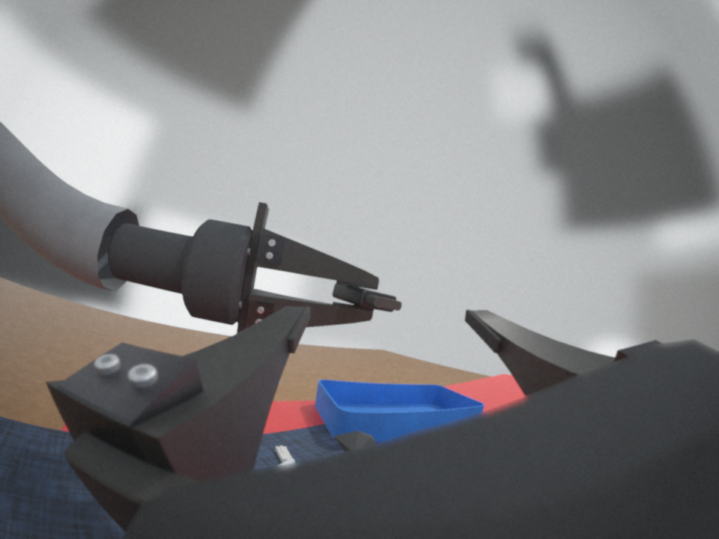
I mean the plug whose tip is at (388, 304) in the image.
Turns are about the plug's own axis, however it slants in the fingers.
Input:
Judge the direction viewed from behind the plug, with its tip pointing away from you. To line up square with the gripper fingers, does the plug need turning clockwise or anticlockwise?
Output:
clockwise
